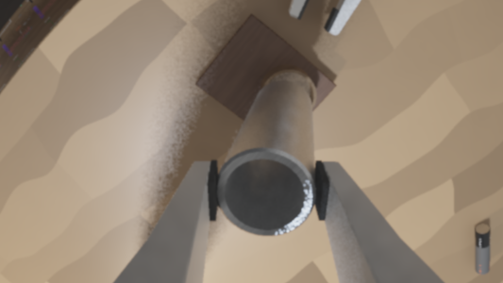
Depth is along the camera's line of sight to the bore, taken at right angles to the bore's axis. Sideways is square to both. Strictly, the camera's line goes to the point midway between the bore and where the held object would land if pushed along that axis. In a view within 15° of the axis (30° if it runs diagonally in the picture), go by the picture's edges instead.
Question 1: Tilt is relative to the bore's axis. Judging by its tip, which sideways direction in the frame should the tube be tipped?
Left

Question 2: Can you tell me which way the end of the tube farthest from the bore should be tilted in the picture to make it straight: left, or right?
Right

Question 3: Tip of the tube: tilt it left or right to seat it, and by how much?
Left by 8°

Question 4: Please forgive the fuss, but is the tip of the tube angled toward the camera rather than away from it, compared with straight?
No

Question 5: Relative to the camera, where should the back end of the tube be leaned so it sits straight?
Away from the camera

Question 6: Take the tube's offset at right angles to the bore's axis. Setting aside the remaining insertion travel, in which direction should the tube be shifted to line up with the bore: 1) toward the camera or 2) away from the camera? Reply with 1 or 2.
2

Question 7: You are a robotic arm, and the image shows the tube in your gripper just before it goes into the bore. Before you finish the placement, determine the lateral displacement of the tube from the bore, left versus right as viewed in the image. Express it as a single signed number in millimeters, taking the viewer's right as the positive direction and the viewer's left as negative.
-6.4 mm
